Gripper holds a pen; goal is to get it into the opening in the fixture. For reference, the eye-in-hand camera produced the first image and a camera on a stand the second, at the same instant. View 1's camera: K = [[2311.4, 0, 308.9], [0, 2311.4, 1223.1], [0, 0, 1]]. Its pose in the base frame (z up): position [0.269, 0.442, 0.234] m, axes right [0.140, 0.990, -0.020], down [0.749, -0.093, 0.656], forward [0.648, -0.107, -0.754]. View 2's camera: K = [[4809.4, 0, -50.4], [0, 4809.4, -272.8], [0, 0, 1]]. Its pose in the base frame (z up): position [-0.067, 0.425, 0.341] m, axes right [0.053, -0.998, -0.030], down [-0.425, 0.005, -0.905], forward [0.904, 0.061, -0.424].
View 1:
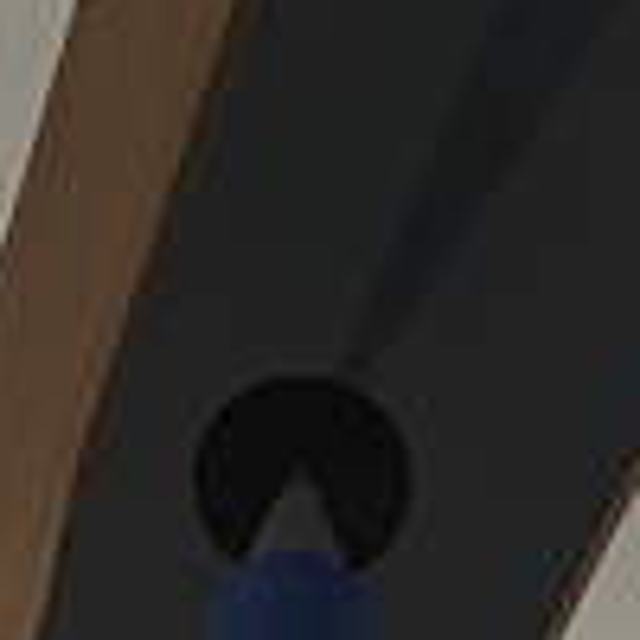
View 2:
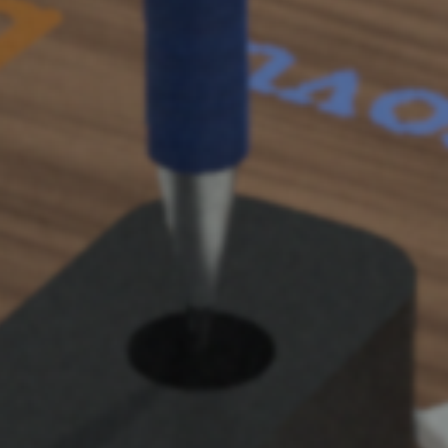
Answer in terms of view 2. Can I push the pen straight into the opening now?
Yes. It's lined up and straight, so push it straight in.
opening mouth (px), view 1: [302, 484]
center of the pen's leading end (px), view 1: [300, 471]
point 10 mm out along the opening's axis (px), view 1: [299, 550]
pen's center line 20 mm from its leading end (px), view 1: [293, 610]
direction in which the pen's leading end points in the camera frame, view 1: [0.02, -0.66, 0.75]
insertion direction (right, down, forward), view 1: [0.02, -0.66, 0.75]
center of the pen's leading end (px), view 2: [200, 348]
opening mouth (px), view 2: [200, 350]
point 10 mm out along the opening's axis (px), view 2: [200, 262]
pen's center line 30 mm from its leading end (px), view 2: [196, 78]
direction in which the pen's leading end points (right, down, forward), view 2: [0.03, 0.91, 0.42]
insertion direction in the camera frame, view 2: [0.03, 0.91, 0.42]
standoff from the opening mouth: 0.10 cm
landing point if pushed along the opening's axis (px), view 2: [200, 357]
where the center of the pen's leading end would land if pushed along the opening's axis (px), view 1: [300, 464]
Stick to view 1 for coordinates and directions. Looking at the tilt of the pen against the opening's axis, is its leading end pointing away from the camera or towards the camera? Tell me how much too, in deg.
0 degrees
